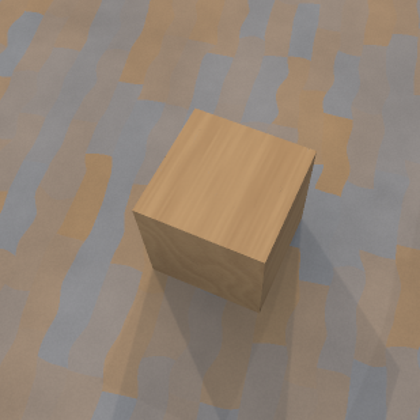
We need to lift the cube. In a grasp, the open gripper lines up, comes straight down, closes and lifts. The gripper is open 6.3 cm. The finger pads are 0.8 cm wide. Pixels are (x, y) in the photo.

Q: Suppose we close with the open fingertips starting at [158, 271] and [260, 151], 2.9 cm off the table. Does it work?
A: Yes.
